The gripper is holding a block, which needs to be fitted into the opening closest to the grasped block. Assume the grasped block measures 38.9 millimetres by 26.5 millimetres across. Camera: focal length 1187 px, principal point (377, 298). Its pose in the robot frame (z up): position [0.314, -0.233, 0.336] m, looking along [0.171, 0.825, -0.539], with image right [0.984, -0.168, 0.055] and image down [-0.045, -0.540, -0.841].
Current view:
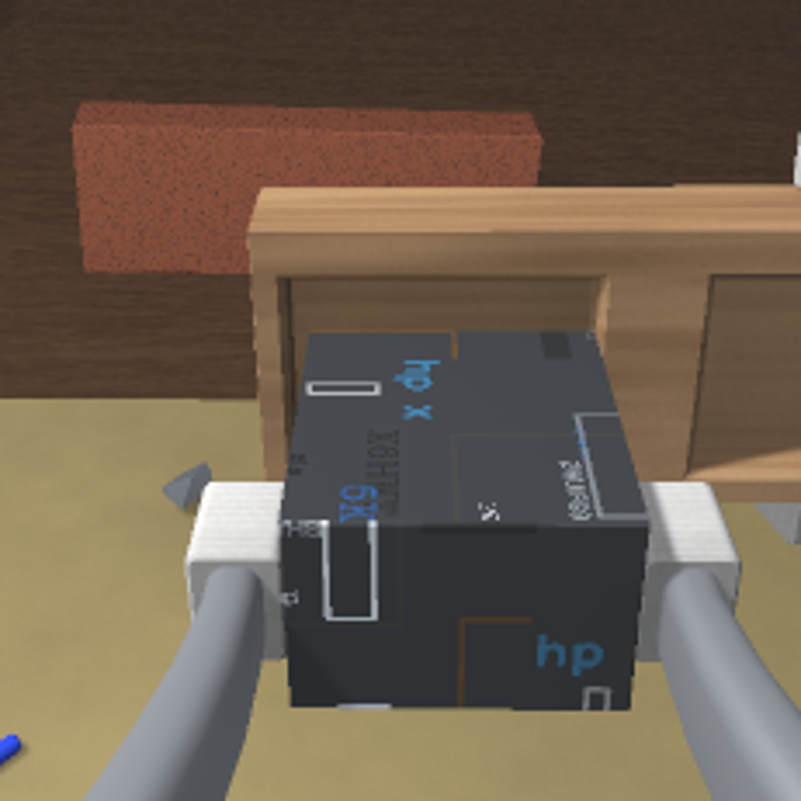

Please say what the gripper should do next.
It's lined up and straight, so guide it straight in.

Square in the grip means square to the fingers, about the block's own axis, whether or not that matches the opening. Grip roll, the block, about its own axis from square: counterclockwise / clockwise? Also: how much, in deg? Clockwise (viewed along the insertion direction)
0°

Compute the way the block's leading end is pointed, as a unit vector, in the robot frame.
[0.20, 0.97, -0.11]

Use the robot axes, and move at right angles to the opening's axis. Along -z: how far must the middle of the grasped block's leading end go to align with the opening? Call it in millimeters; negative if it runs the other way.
0.0

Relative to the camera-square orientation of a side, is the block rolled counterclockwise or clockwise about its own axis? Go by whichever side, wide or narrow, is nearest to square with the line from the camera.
clockwise

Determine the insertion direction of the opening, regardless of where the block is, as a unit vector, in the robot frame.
[0.20, 0.97, -0.11]

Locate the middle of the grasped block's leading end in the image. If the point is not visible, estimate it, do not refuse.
(450, 413)

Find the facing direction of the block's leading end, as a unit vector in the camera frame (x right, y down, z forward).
[0.03, -0.44, 0.90]

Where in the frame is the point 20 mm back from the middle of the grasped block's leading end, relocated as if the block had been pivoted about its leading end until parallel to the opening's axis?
(455, 497)

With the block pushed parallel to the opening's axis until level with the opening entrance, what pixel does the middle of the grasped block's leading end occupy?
(448, 382)
